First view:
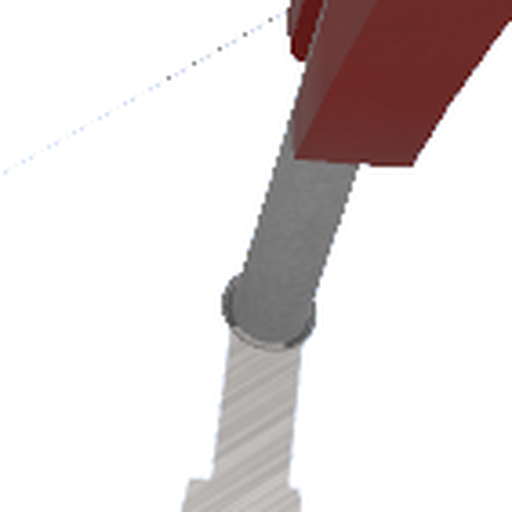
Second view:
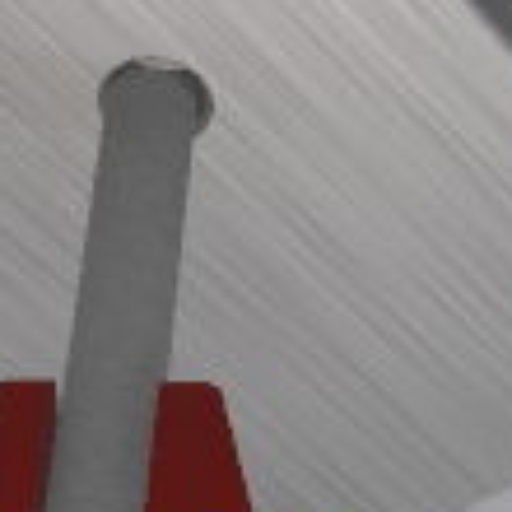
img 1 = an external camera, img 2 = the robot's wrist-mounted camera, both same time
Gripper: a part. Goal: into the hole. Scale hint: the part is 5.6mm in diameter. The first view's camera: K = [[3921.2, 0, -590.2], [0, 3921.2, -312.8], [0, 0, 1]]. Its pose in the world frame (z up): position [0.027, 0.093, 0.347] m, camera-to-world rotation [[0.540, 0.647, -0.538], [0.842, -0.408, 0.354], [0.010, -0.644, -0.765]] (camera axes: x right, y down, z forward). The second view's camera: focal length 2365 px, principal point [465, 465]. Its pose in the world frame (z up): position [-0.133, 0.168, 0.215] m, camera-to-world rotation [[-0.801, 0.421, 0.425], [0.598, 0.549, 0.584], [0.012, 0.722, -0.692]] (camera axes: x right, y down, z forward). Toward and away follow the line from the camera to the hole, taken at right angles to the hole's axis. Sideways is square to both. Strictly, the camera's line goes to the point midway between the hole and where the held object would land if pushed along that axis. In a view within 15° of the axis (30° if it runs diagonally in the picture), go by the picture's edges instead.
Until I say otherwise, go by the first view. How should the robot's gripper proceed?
It's lined up and straight, so guide it straight in.
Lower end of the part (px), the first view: [269, 310]
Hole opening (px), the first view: [269, 308]
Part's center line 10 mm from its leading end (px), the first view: [293, 237]
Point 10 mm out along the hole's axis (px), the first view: [293, 235]
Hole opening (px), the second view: [155, 103]
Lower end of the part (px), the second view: [151, 105]
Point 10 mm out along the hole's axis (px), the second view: [142, 207]
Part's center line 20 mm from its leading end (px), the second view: [123, 323]
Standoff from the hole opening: 0 mm
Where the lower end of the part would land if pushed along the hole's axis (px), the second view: [151, 103]
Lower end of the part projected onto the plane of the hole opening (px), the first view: [269, 311]
